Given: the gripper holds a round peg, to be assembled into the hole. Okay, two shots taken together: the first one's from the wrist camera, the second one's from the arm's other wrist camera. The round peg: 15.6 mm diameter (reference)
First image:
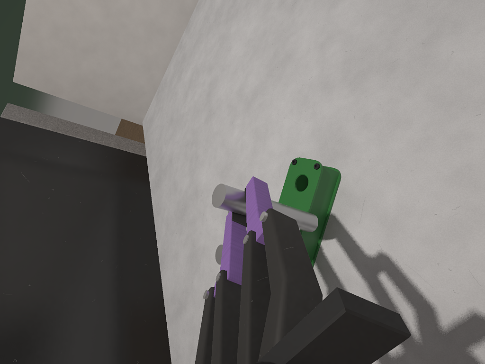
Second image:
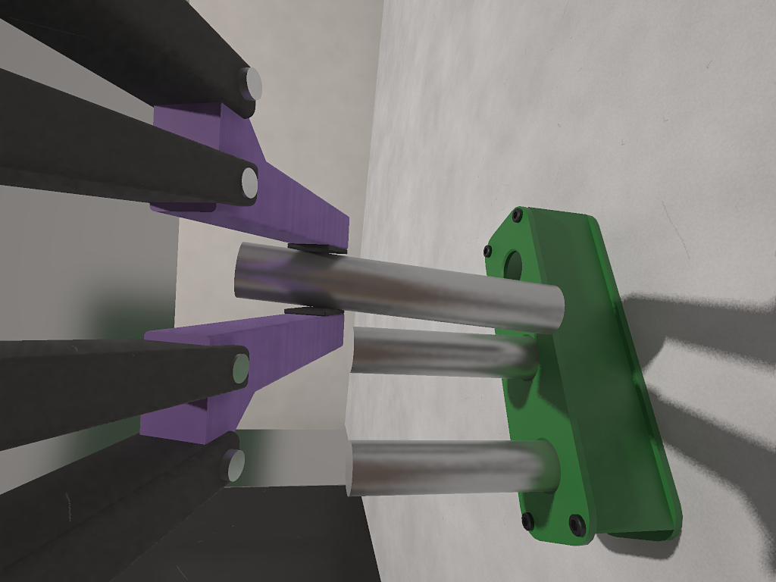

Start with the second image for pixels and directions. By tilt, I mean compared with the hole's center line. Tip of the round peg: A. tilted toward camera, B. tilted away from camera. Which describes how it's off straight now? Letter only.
A
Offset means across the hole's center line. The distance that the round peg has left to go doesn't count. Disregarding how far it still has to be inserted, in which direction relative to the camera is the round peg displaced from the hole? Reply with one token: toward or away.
toward
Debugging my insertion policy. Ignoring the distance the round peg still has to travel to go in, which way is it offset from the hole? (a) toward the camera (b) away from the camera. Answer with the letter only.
a
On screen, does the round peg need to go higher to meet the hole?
Yes
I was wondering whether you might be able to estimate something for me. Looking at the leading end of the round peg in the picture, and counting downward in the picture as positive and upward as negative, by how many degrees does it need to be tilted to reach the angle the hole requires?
-3°
